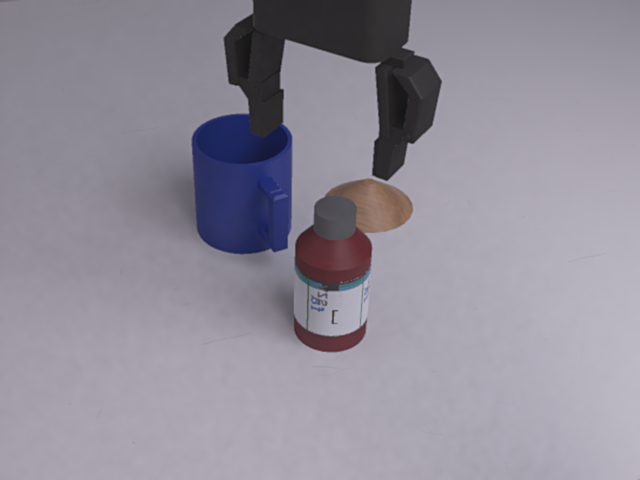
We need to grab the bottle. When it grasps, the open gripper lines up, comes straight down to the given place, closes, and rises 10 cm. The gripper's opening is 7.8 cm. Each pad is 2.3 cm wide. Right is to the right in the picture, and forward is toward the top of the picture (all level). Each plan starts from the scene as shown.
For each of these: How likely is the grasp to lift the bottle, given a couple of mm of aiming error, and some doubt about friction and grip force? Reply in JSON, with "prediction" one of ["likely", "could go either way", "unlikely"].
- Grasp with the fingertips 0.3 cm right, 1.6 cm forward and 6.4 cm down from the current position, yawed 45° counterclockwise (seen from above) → {"prediction": "unlikely"}
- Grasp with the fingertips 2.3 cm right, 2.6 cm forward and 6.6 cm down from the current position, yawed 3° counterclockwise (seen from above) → {"prediction": "unlikely"}
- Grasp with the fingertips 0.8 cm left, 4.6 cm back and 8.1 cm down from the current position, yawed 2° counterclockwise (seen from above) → {"prediction": "unlikely"}
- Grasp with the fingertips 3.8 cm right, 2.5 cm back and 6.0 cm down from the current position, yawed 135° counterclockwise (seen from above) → {"prediction": "unlikely"}
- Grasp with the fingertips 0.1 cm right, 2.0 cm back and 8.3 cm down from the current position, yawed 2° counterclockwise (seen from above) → {"prediction": "likely"}
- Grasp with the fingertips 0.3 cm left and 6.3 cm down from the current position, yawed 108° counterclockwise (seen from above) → {"prediction": "likely"}
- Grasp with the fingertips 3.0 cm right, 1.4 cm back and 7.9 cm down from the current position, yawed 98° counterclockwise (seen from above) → {"prediction": "could go either way"}
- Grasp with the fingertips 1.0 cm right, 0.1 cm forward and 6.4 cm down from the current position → {"prediction": "likely"}
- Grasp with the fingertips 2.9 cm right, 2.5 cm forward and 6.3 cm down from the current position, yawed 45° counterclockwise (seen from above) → {"prediction": "unlikely"}
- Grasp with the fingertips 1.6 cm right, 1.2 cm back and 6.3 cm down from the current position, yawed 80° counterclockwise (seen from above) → {"prediction": "likely"}
